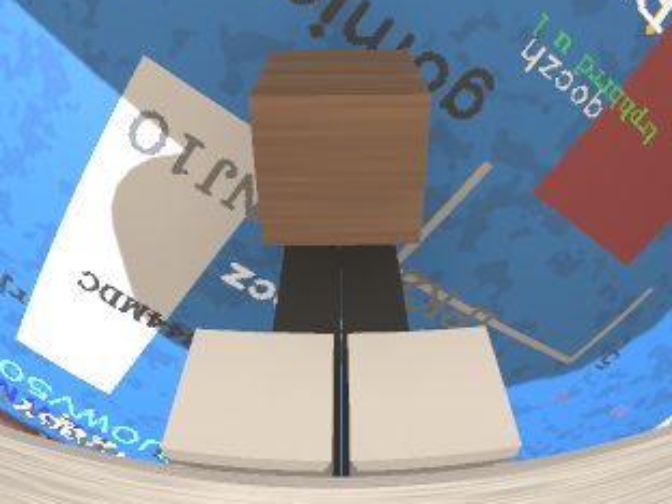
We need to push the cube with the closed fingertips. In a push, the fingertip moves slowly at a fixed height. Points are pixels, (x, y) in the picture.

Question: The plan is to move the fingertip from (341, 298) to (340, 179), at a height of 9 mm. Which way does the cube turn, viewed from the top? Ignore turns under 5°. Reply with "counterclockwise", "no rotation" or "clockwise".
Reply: no rotation
